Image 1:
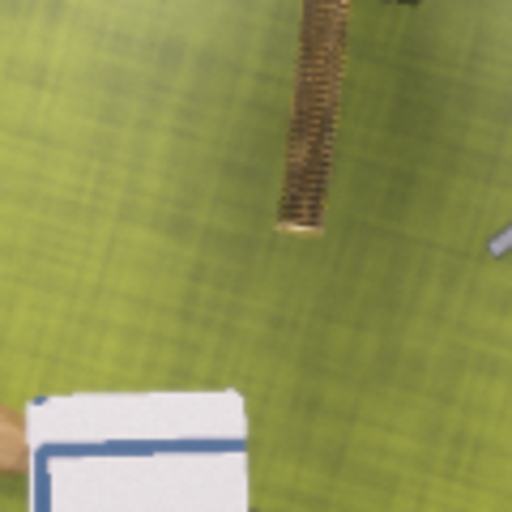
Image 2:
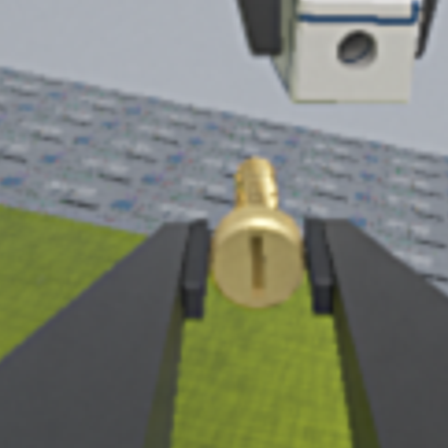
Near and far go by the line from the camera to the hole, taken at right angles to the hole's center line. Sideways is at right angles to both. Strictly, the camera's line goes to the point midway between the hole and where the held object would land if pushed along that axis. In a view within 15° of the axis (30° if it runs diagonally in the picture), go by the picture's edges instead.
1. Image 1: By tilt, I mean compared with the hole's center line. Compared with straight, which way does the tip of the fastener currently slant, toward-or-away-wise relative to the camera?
Away from the camera
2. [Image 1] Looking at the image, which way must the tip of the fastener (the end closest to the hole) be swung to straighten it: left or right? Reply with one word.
right
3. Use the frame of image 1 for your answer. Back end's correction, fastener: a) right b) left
b
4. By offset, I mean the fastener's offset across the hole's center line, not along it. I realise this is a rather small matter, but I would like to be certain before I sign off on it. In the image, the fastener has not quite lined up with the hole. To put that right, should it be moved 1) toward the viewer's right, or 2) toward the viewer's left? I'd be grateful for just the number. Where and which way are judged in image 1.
2
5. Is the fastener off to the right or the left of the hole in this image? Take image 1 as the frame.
The right
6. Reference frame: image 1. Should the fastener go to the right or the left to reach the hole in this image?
The left
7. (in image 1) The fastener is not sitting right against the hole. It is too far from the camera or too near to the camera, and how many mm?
Too far from the camera, by 14 mm.
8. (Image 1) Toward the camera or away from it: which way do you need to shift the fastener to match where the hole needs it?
Toward
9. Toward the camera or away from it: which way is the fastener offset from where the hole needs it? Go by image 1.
Away
